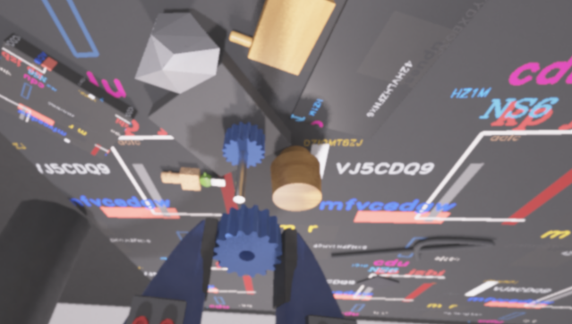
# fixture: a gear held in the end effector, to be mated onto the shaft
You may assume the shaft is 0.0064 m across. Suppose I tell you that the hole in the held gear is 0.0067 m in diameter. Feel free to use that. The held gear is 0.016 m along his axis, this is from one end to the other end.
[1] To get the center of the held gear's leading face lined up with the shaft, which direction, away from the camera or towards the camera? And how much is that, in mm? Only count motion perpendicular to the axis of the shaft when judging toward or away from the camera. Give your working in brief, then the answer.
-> Leading end at [248, 228], shaft at [239, 199]
Gap along the axis ≈ 32.2 mm
Pushed straight on, it lands at [252, 173]
Its miss has a component of 26.7 px towards the camera
Scale that way ≈ 1.06 px/mm
Offset = 26.7 / 1.06 = 25.2 mm
So: Away, 25.2 mm
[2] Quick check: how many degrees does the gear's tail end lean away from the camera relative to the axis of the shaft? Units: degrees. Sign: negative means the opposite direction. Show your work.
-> Leading end at [248, 228]
10 mm back along its center line: [247, 244]
If it were straight, that would be at [247, 248]
The difference has a component of 2.9 px towards the camera
At about 0.99 px/mm, that's 2.9 / 0.99 = 2.9 mm
Its tail end leans asin(2.9 / 10) = 17° that way, so its leading end points away from the camera
So: -17
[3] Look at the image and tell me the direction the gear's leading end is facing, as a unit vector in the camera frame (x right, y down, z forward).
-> [0.07, -0.59, 0.81]
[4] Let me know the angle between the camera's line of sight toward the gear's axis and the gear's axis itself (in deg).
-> 45°
